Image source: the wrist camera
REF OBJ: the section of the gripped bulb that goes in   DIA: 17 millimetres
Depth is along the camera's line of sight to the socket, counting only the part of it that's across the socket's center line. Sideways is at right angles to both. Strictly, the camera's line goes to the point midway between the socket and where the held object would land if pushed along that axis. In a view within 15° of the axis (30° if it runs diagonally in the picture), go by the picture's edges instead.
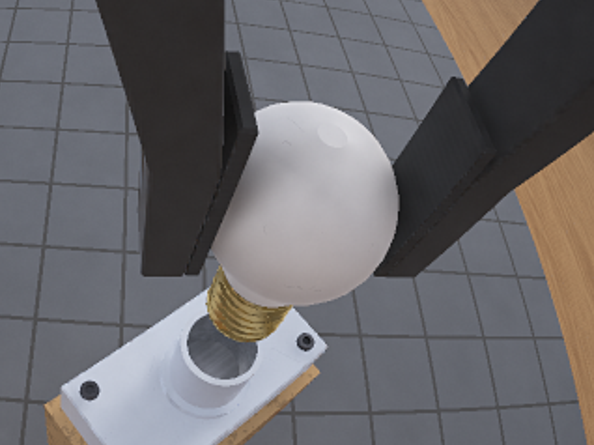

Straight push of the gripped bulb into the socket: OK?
Yes. It's lined up and straight, so guide it straight in.

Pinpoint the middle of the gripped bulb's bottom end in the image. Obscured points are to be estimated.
(243, 307)

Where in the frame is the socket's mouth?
(222, 345)

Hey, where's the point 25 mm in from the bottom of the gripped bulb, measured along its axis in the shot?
(278, 243)

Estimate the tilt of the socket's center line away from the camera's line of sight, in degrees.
27

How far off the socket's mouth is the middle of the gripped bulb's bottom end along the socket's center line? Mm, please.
19.5 mm

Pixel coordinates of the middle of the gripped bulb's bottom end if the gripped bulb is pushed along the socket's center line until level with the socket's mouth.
(222, 344)
